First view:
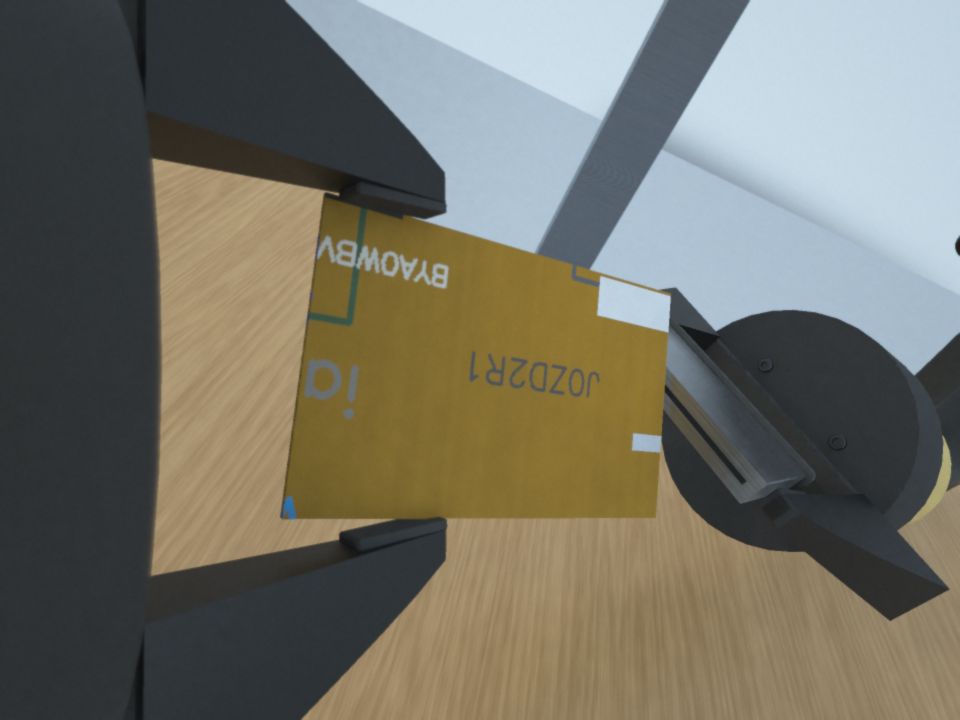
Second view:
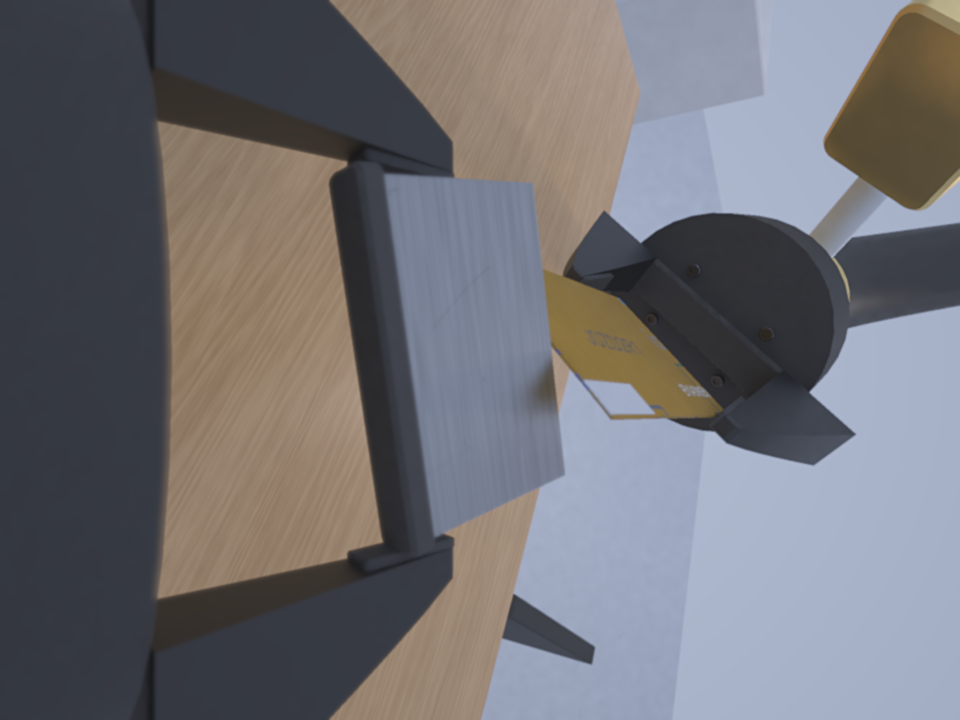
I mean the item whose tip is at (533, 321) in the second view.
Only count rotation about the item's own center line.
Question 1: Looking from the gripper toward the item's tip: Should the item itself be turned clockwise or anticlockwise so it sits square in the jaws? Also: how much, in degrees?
clockwise, 2°
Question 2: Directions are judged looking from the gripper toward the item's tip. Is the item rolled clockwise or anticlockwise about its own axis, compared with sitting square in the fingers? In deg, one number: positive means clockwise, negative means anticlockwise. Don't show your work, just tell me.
-2
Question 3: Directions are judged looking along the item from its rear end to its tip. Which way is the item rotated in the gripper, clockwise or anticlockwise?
anticlockwise
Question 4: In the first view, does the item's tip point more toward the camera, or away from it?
away
